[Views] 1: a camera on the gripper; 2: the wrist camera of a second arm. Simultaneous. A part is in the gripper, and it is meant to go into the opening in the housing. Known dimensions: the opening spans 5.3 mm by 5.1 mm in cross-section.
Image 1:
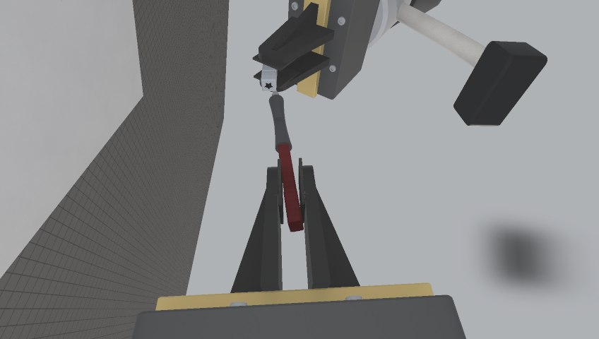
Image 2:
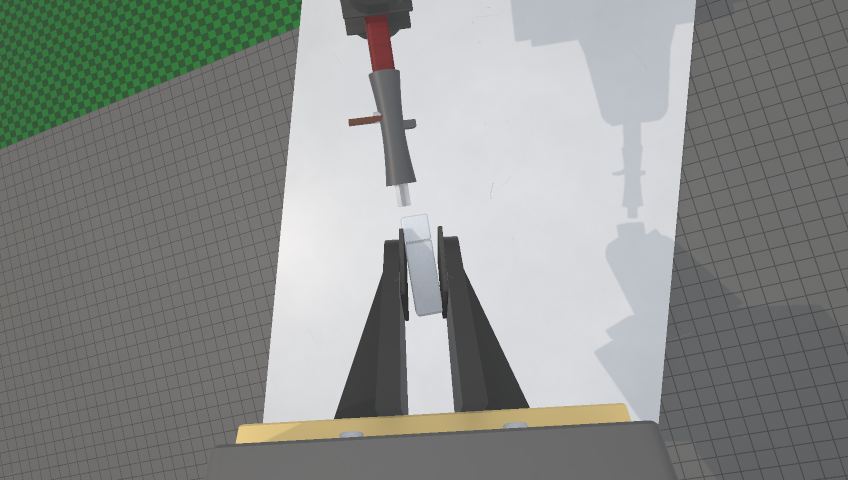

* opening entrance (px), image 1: [268, 85]
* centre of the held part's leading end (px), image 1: [275, 92]
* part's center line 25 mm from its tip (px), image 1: [280, 124]
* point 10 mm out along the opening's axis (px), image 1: [267, 97]
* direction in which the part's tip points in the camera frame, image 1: [-0.15, -0.82, 0.56]
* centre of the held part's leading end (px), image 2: [404, 206]
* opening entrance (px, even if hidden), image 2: [413, 216]
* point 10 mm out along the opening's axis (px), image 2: [408, 186]
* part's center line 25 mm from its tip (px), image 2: [392, 126]
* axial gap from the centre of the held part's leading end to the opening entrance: 3.3 mm
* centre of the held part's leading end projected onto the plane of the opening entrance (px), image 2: [406, 216]
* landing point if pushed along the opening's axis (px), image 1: [275, 88]
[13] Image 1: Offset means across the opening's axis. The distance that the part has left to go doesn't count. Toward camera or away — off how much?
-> 1.8 mm away from the camera.
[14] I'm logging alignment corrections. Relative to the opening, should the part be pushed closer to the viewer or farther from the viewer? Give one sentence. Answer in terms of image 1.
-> It should be pushed closer to the viewer.
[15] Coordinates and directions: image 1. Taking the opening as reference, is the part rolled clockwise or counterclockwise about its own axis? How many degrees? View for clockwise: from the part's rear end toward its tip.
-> Hard to tell from this view: probably between 6° clockwise and 26° counterclockwise. I'd look again from closer, or from another side.
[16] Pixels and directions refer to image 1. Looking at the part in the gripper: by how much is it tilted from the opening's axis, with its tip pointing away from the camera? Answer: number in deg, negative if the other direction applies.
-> 1
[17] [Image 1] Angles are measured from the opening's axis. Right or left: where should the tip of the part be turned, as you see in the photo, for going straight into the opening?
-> right
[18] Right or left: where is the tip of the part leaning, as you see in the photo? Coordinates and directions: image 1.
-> left
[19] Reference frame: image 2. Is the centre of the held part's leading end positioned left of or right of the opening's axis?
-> left
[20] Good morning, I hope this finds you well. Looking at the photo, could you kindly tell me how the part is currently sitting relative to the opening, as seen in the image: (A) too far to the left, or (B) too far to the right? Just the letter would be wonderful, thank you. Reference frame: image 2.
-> A
